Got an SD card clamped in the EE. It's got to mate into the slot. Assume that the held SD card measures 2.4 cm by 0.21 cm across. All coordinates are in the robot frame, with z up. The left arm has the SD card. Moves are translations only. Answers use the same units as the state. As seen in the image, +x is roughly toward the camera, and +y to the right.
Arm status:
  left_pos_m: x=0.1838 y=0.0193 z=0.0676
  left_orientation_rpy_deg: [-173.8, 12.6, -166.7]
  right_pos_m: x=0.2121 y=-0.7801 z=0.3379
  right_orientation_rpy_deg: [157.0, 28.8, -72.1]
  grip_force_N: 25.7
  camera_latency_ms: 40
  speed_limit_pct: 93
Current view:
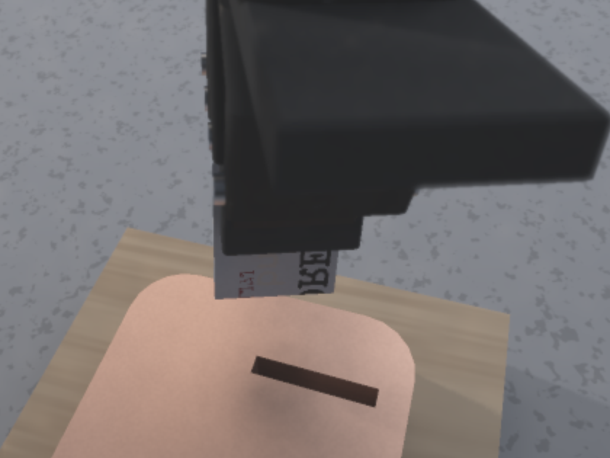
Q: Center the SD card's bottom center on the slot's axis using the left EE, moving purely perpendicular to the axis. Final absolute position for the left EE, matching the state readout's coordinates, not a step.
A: x=0.1942 y=0.0278 z=0.0676
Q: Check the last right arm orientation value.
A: [157.0, 28.8, -72.1]
